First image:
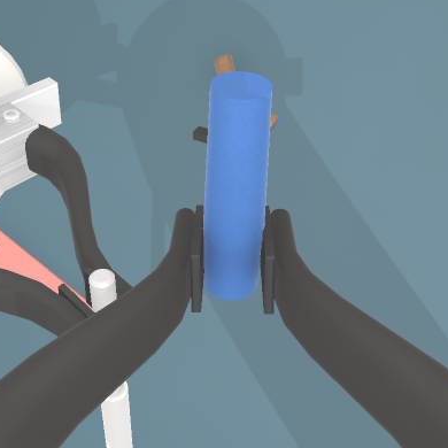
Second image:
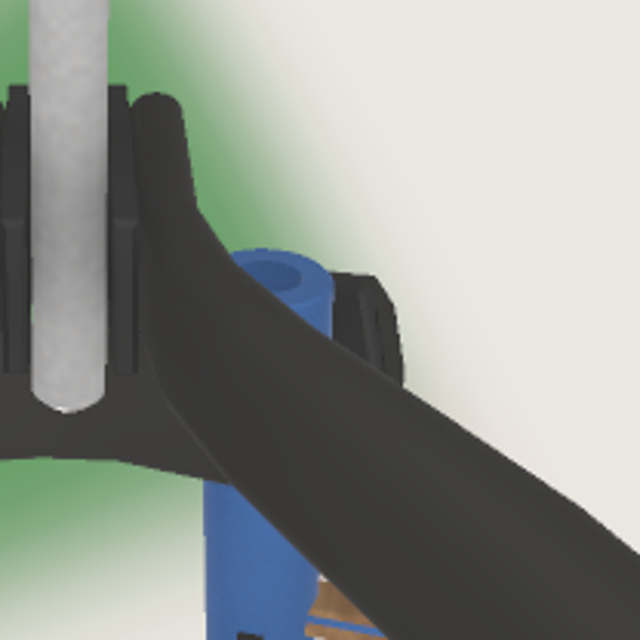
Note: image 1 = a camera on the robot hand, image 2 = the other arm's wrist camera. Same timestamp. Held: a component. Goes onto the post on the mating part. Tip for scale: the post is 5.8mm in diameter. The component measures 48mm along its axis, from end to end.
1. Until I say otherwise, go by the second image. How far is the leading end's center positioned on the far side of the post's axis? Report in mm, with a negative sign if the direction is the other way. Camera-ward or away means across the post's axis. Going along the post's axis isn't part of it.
+23
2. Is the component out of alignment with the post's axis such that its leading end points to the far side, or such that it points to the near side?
far side
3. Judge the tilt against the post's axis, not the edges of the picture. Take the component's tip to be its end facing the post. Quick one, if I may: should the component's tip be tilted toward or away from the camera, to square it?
Toward
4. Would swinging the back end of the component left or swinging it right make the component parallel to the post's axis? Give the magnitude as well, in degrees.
left, 1.0°
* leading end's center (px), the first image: x=230, y=281
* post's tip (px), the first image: x=101, y=275
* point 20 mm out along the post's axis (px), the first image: x=94, y=208
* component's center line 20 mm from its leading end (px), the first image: x=234, y=210
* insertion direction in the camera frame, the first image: [0.00, 0.78, 0.62]
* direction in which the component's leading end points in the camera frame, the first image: [0.01, 0.81, 0.59]
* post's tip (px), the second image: x=68, y=397
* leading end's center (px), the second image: x=267, y=276
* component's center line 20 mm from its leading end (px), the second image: x=263, y=465
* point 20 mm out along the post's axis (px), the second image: x=68, y=602
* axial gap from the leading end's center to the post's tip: 1 mm
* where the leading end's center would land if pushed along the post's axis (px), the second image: x=268, y=264
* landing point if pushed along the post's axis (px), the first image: x=230, y=284
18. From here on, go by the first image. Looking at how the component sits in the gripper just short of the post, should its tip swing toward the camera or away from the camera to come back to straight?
Its tip should swing 2.3° away from the camera.
